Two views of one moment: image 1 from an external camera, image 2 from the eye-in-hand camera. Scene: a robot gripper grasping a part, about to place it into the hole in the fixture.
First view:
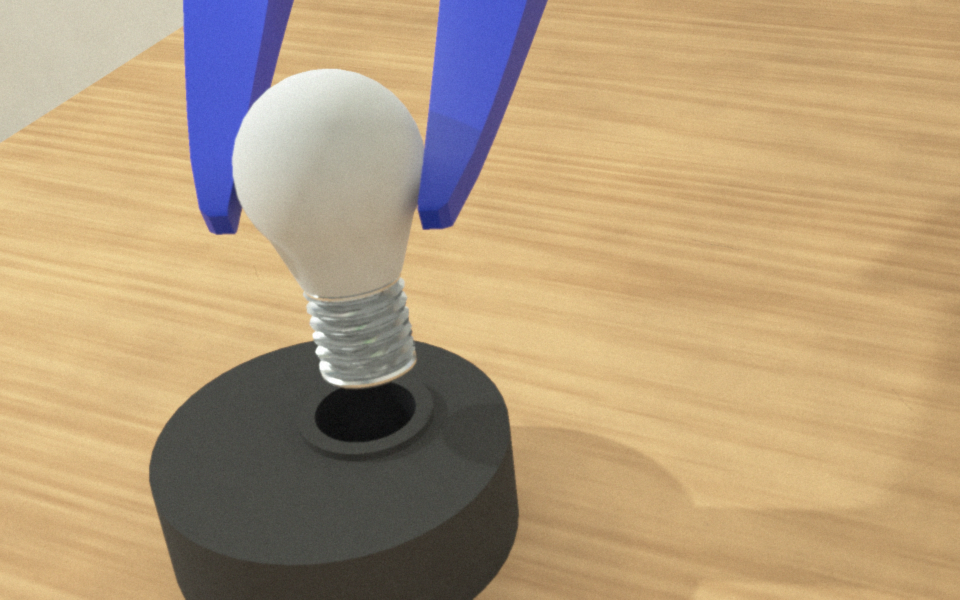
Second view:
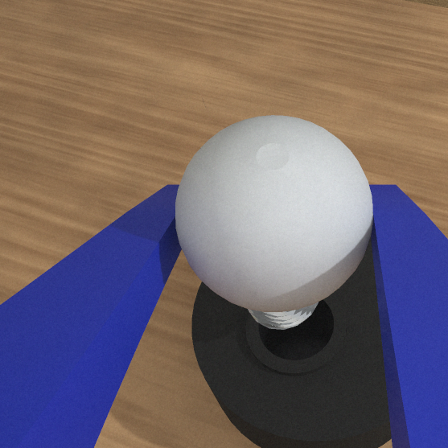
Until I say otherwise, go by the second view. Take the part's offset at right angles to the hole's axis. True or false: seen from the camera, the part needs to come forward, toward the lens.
True
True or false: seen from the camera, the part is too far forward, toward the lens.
False
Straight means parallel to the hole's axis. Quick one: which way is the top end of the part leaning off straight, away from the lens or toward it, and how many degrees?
Toward the lens, 10°
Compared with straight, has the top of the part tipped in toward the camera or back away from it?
It has tipped 10 degrees in toward the camera.
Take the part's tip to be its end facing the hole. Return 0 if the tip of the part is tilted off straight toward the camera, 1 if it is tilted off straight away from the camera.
1
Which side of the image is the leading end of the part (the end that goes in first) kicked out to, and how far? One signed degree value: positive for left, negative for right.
2°
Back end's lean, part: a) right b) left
a
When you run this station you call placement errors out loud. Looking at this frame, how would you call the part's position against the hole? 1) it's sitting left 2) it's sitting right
1
